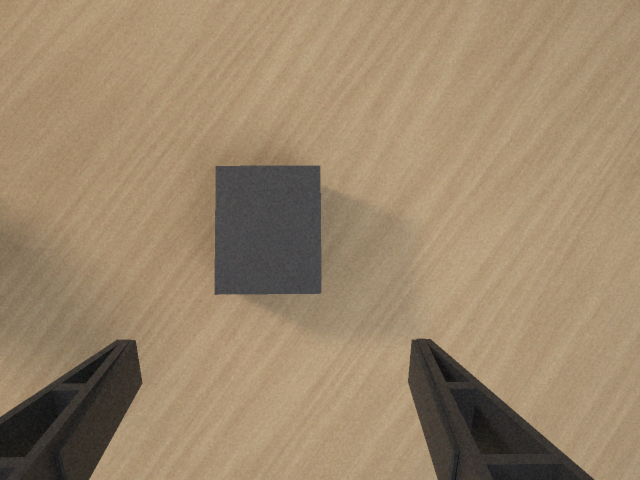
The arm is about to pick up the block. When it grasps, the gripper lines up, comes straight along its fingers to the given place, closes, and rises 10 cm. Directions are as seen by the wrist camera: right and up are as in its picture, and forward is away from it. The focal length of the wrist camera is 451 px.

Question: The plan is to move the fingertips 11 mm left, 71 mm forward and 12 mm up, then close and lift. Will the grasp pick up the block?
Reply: Yes

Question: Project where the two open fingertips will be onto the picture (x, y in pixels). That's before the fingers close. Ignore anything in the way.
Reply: (182, 287) and (350, 287)

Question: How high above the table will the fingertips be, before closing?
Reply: 9 mm

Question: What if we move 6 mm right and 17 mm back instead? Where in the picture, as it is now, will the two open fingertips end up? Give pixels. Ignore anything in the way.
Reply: (134, 382) and (449, 381)

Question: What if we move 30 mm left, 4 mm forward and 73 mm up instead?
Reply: (34, 84) and (295, 86)
